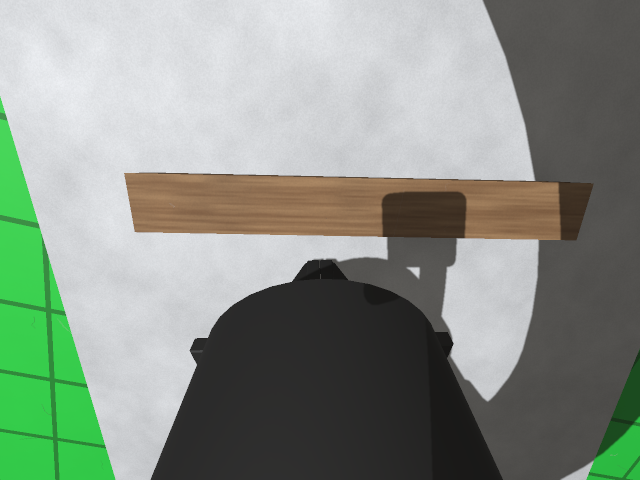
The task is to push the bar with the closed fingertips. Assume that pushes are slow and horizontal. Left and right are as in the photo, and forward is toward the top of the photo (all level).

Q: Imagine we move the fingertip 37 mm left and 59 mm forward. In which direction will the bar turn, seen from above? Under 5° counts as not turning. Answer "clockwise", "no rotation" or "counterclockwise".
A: clockwise
